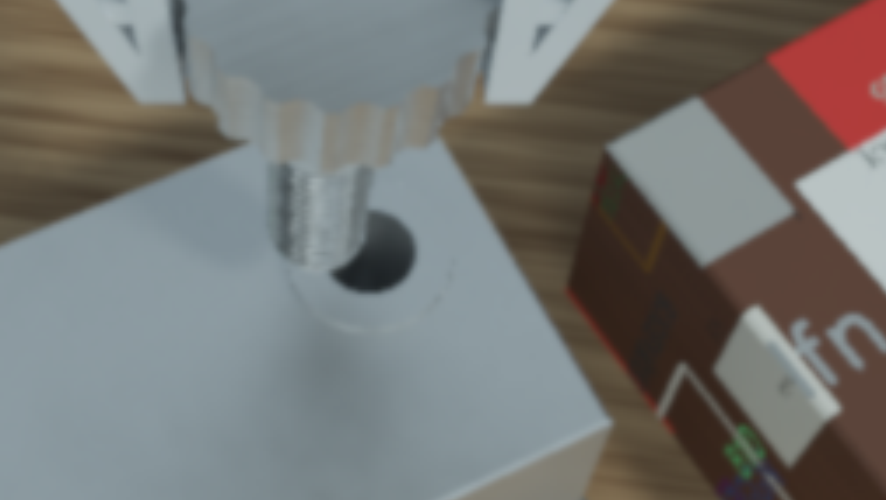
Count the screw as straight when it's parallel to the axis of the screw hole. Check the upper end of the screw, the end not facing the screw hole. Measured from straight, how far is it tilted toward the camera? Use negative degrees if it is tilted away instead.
5°
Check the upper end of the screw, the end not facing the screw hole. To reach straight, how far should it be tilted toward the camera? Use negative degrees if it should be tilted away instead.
-5°
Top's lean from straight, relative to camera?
5° toward the camera.
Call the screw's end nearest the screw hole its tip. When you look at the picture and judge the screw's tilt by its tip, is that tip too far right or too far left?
The tip is too far left.
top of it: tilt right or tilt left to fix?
left
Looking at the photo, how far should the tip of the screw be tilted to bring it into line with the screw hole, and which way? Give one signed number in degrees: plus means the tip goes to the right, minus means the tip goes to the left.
3°
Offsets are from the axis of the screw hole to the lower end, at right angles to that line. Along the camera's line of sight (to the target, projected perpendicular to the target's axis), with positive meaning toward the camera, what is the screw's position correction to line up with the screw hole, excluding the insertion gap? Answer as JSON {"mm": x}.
{"mm": -4}
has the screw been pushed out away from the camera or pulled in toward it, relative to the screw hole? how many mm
pulled in toward the camera, 4 mm
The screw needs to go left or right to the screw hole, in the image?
Right
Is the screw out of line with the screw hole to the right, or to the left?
left
